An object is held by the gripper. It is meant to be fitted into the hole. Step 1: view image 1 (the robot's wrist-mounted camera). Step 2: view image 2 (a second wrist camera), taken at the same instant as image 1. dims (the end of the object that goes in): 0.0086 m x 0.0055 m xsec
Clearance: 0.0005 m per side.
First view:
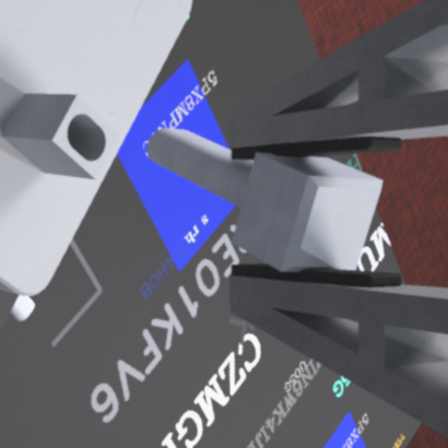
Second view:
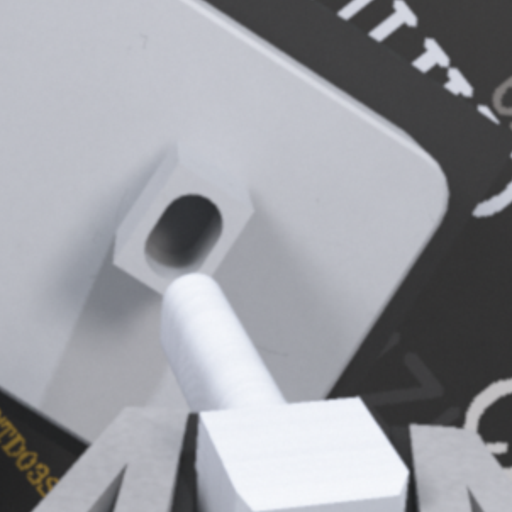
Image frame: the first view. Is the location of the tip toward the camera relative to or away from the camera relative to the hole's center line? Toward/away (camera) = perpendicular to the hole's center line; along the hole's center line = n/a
Toward
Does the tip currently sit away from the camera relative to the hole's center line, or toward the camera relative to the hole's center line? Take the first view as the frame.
Toward
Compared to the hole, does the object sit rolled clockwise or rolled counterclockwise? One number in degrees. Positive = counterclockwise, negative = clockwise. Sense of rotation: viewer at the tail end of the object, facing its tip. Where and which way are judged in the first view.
31
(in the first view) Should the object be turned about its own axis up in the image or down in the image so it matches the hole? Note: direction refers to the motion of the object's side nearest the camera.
Up
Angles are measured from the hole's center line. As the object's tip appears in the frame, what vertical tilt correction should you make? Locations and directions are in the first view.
Tip tilted down
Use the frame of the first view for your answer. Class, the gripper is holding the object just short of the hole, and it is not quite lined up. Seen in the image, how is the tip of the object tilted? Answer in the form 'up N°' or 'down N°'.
up 13°
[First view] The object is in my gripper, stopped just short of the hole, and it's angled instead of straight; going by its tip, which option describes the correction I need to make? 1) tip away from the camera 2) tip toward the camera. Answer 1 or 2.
2
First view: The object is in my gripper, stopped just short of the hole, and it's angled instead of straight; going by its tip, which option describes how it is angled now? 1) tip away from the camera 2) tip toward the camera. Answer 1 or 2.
1
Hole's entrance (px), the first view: (86, 137)
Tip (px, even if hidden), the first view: (168, 145)
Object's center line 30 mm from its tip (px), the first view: (304, 211)
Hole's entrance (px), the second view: (183, 237)
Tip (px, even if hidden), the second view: (189, 315)
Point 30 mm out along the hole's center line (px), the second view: (190, 324)
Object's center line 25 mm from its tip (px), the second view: (272, 476)
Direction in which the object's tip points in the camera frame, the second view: [-0.27, -0.24, 0.93]
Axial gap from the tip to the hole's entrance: 20.7 mm
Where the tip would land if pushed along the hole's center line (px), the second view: (184, 256)
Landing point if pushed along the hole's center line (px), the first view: (77, 138)
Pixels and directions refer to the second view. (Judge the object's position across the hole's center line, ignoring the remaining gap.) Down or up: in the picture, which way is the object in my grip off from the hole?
down
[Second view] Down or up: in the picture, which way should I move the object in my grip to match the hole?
up
